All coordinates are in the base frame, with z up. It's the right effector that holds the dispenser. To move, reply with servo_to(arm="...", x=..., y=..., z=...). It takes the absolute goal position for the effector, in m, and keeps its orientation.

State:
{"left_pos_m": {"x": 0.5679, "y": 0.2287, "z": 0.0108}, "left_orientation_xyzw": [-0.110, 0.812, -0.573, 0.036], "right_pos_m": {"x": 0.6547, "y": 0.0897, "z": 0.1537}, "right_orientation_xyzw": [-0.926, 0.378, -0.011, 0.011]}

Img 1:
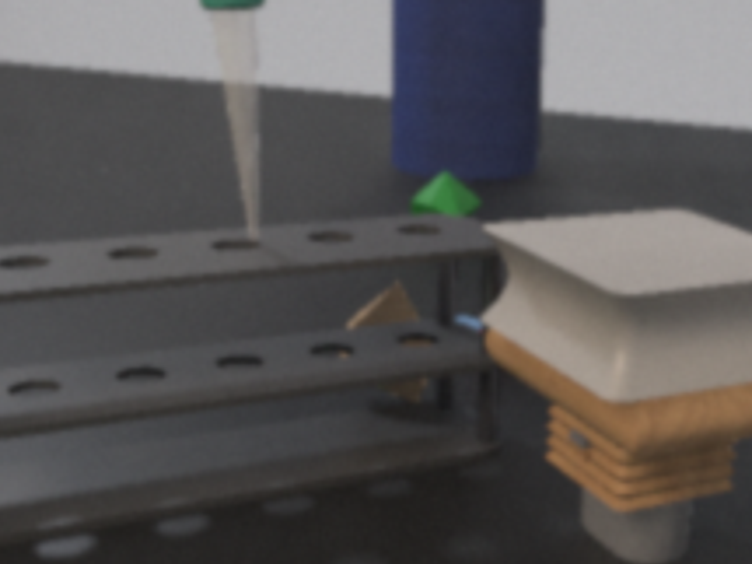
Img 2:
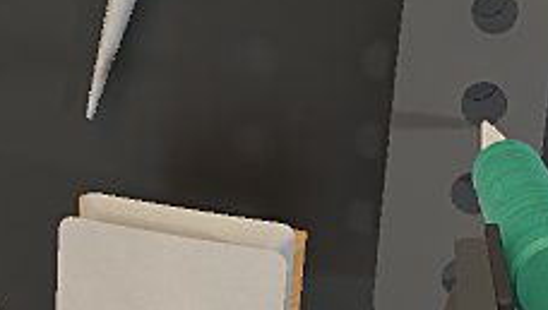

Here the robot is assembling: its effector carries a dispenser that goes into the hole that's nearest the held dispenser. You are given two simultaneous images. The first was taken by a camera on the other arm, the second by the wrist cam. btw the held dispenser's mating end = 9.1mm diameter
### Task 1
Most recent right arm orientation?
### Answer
[-0.926, 0.378, -0.011, 0.011]
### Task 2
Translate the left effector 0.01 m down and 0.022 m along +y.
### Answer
servo_to(arm="left", x=0.5679, y=0.2507, z=0.0008)
